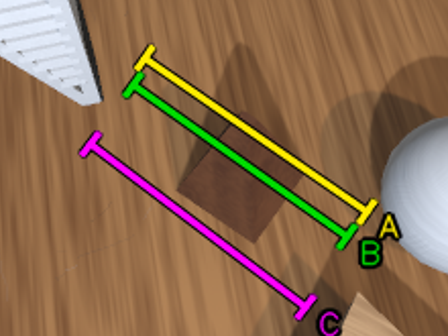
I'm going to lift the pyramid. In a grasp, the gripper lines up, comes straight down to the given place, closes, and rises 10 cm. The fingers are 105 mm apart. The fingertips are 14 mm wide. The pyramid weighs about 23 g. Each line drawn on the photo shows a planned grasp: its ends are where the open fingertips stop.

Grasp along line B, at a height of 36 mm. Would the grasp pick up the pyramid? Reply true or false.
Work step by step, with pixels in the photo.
Open fingertips: [133, 85] and [347, 236]
Way in: clear.
The fingers overlap it by 22 mm from their tips.
Width at the pads: 19 mm
Once gripped, the pads press on it about 15° from head-on.
Weight: about 23 g
Center of mass: [242, 164], 5 mm horizontally from the middle of where it's gripped
The pads can hold that.
Answer: true
